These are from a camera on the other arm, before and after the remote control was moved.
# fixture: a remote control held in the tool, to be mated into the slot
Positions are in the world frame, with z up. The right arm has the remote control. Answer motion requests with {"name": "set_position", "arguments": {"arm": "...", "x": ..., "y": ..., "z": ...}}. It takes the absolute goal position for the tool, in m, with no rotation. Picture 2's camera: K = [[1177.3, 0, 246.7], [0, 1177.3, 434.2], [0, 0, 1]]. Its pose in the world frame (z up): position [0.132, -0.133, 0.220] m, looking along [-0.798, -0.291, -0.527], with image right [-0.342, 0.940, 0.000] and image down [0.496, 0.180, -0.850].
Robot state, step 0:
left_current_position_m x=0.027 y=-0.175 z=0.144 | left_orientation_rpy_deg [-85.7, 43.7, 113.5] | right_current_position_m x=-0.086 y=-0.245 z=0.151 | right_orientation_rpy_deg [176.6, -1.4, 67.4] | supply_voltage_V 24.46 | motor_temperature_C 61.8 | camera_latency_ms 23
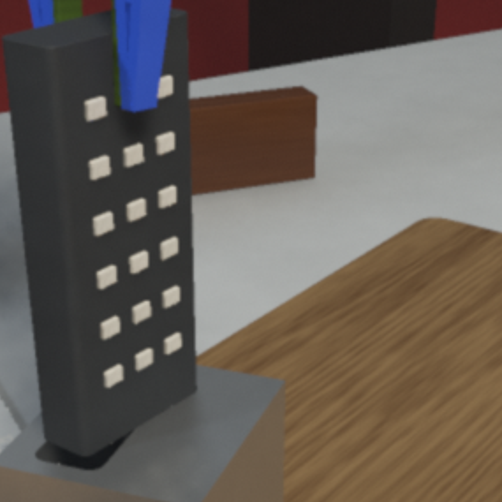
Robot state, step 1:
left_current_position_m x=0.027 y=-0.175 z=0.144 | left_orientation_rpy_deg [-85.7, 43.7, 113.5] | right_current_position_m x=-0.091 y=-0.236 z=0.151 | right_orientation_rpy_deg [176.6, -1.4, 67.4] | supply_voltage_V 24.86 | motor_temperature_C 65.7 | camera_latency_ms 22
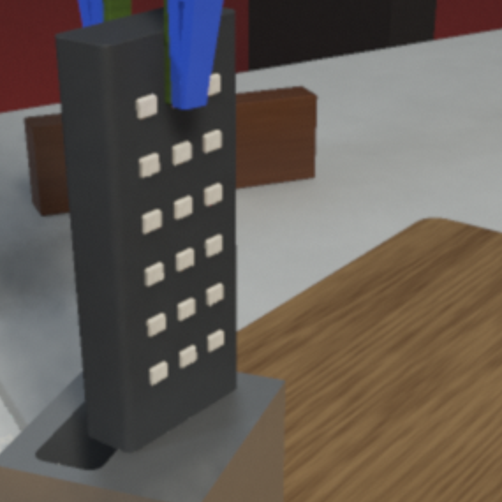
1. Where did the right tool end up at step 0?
x=-0.086 y=-0.245 z=0.151
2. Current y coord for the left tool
-0.175
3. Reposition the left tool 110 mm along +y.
{"name": "set_position", "arguments": {"arm": "left", "x": 0.027, "y": -0.065, "z": 0.144}}
